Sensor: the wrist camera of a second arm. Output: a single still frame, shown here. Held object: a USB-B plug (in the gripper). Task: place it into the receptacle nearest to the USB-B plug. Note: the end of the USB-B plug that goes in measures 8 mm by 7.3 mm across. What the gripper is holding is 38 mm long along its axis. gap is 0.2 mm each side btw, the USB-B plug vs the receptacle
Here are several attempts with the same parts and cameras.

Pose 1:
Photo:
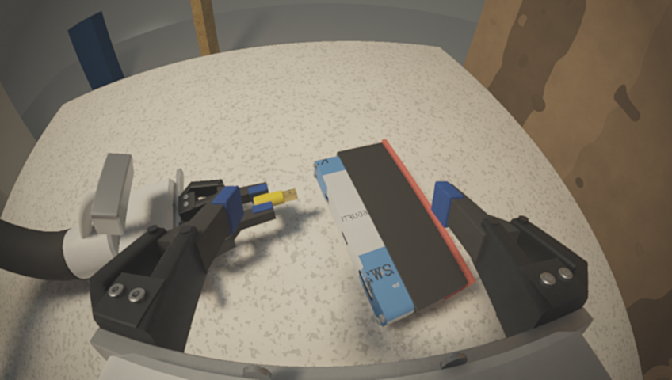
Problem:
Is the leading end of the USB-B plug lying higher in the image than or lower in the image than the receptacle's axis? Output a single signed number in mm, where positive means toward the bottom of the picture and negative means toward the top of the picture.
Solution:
-11
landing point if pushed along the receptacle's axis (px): (322, 186)

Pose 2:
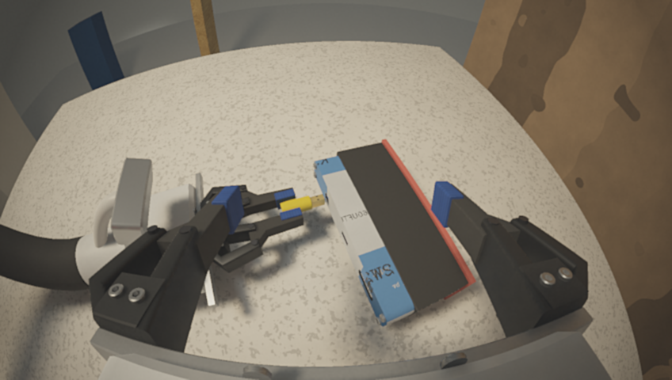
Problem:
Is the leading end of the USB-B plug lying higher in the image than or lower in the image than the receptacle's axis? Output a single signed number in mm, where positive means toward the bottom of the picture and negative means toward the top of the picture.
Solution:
0
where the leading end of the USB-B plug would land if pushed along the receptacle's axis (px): (327, 197)

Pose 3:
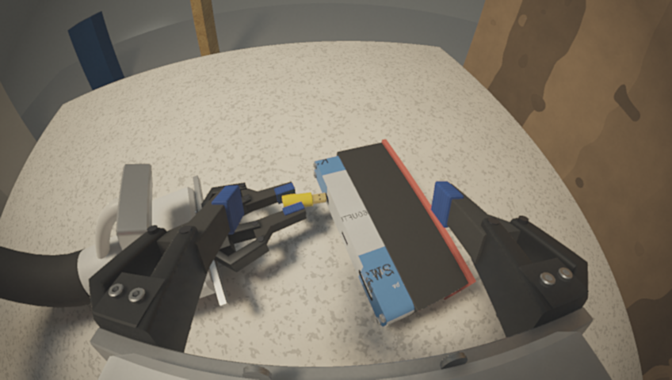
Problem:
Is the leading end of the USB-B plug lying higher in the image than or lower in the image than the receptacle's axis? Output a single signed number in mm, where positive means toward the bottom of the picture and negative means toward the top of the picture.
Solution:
-1
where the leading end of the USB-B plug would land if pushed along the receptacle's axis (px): (326, 197)

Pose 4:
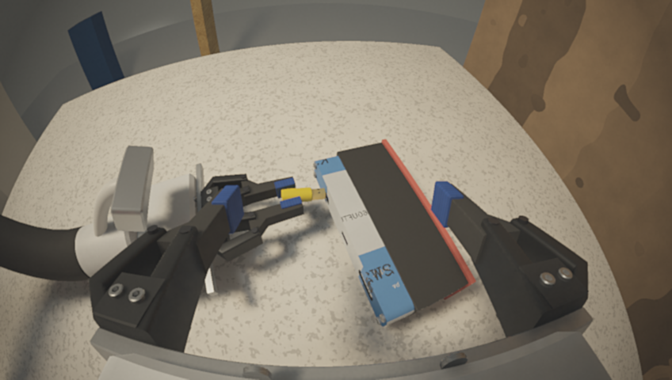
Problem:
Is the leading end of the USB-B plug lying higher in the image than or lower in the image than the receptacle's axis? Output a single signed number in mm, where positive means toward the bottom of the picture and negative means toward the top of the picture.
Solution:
-5
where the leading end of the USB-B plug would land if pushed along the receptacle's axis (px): (325, 192)

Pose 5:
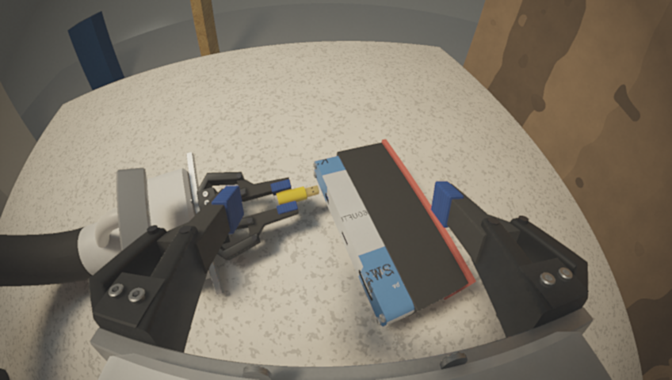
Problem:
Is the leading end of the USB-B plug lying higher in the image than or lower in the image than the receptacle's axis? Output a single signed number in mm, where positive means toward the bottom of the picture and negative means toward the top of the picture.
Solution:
-9
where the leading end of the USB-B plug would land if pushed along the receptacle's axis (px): (322, 188)

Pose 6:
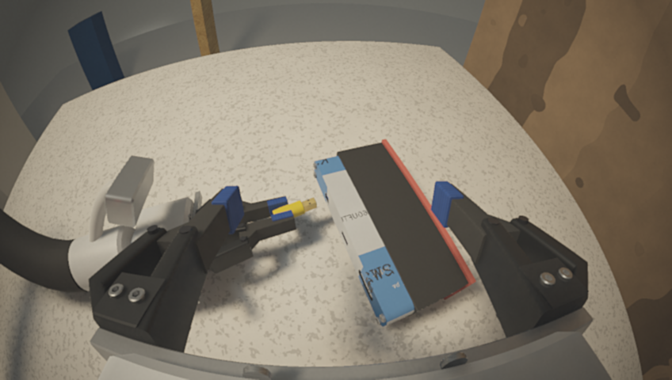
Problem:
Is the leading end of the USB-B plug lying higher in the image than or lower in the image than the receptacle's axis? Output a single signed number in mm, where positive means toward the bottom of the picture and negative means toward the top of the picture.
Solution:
1
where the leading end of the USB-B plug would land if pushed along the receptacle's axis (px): (326, 198)

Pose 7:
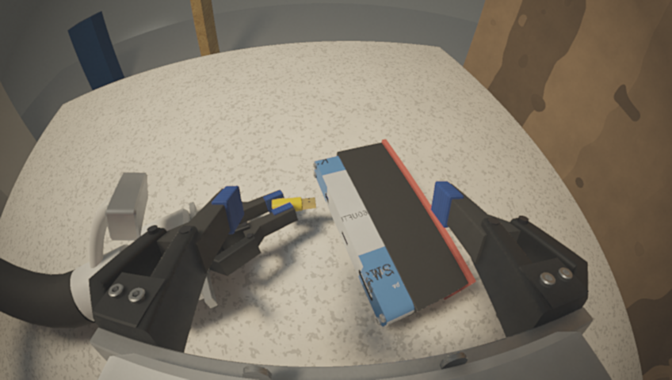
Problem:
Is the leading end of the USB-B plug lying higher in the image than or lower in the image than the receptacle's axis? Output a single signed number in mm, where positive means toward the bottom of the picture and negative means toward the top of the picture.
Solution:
1
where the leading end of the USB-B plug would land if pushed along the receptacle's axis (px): (326, 199)

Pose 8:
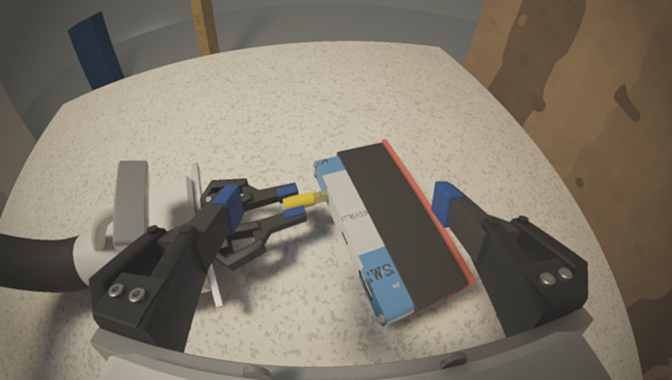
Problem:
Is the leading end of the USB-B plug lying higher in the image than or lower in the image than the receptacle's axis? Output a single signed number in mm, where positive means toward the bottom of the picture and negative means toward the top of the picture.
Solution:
-2
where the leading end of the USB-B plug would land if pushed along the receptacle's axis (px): (327, 194)
